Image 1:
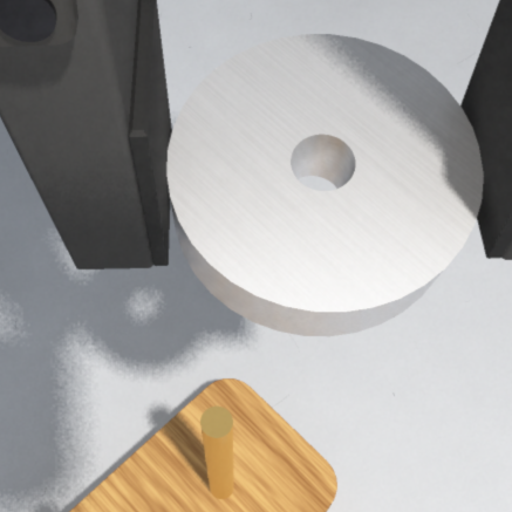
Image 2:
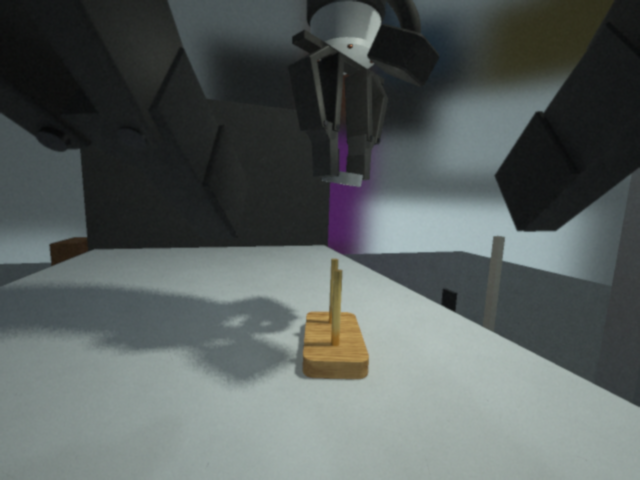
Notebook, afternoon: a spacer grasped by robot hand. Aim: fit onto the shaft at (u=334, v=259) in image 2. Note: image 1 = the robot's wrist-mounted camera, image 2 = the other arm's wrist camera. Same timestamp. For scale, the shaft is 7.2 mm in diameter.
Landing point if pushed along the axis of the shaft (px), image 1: [282, 386]

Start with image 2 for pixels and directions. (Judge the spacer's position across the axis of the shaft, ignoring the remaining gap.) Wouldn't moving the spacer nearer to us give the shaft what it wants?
Yes

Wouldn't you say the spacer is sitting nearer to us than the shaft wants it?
No
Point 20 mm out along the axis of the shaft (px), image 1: [214, 390]
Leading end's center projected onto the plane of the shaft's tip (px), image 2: [338, 256]
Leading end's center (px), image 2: [341, 183]
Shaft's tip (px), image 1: [216, 421]
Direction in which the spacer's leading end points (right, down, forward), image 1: [0.04, 0.35, 0.94]

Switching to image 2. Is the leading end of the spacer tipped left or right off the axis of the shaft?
Left

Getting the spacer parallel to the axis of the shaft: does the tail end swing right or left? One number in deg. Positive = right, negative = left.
-7

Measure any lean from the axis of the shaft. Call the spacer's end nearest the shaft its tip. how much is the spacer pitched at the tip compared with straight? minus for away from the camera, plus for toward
-5°

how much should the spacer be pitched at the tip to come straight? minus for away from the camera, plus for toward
+5°

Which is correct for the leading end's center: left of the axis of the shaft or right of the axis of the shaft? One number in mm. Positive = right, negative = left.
3.0
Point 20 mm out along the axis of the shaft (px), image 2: [335, 238]
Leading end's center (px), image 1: [312, 201]
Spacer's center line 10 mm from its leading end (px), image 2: [342, 172]
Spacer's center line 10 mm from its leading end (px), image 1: [322, 165]
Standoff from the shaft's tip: 71.5 mm
